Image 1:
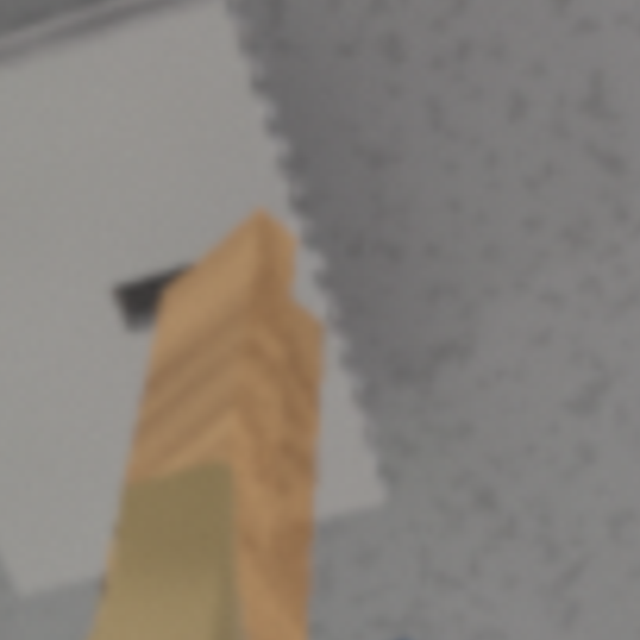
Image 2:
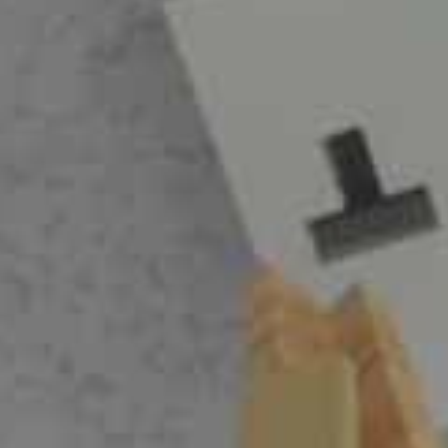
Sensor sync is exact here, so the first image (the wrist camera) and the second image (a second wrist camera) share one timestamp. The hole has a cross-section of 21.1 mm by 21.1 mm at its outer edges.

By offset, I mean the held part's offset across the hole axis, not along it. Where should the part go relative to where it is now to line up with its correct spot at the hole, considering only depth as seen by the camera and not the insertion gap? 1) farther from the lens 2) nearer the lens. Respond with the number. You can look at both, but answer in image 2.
2
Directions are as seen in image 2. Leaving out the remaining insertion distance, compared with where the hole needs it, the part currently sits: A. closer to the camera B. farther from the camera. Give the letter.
B
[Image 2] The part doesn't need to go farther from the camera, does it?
No, it doesn't.
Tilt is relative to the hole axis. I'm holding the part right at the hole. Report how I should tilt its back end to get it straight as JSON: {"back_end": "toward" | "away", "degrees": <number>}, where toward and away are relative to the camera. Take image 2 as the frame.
{"back_end": "away", "degrees": 6}
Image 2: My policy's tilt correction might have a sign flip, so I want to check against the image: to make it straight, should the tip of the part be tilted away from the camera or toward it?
The tip should be tilted toward the camera.
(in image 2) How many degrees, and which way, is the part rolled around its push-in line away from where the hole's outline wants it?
28° counterclockwise.
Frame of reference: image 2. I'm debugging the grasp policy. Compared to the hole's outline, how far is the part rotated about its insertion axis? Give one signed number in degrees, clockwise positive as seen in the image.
-28°
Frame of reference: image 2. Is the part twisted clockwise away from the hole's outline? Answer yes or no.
No
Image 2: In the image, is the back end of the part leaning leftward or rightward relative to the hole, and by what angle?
Rightward, 4°
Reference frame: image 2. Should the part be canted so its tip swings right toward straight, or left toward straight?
Right
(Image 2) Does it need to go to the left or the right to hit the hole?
right
